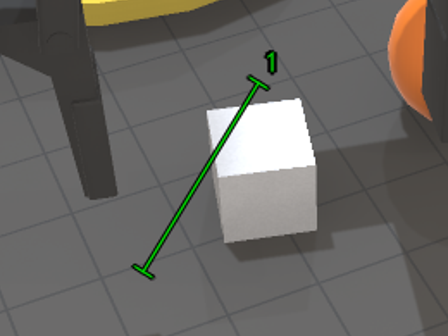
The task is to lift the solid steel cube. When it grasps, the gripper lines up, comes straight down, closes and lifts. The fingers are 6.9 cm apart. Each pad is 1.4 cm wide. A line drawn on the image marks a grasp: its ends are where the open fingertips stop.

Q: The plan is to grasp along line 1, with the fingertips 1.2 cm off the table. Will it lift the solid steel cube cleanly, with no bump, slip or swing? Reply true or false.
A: false
